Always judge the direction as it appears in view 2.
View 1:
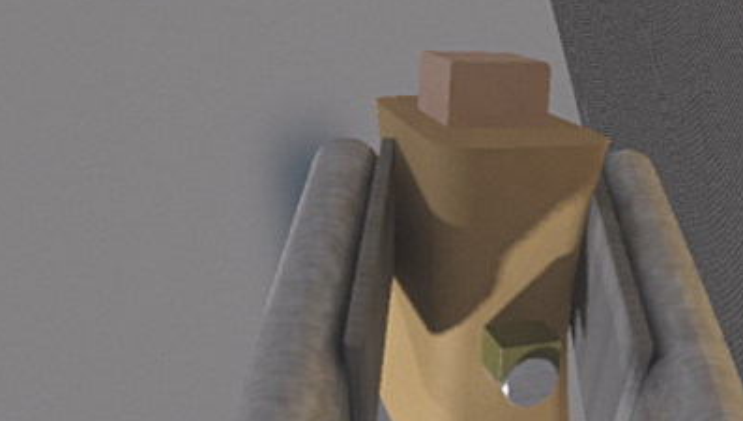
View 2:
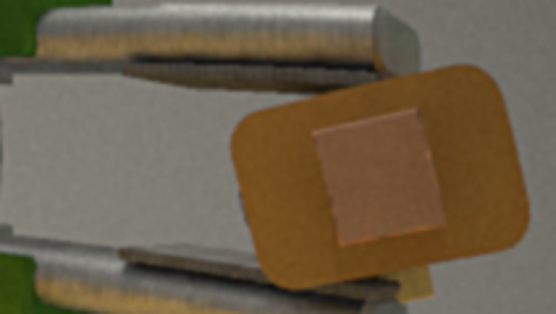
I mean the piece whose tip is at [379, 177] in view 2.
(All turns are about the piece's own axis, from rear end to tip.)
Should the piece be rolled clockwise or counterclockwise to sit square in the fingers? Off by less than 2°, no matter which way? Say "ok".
clockwise
